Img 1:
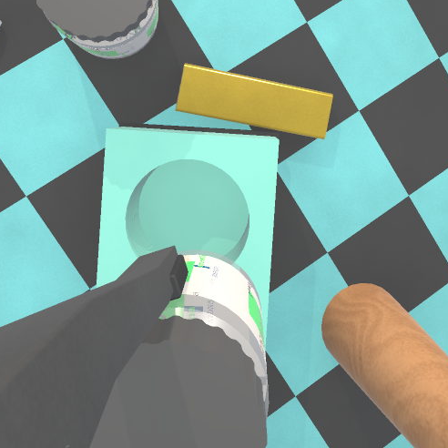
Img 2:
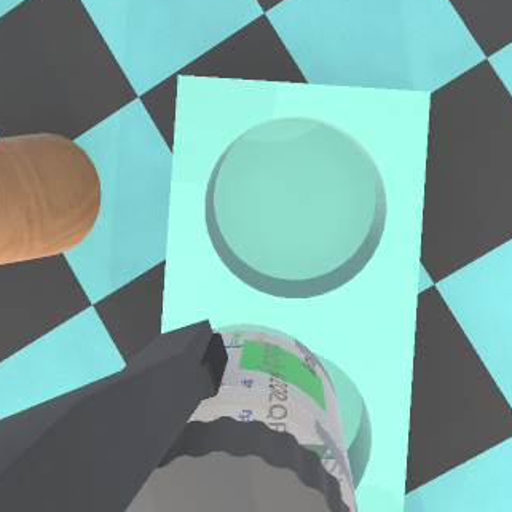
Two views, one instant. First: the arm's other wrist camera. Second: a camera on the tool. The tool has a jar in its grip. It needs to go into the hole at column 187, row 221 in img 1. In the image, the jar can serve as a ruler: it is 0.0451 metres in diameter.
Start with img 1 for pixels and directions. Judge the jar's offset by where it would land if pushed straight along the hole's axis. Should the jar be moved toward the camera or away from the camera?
toward the camera

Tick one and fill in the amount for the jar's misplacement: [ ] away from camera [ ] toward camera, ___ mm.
Away from camera, 18.9 mm

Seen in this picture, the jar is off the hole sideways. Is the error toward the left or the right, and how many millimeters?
Toward the right, 15.4 mm
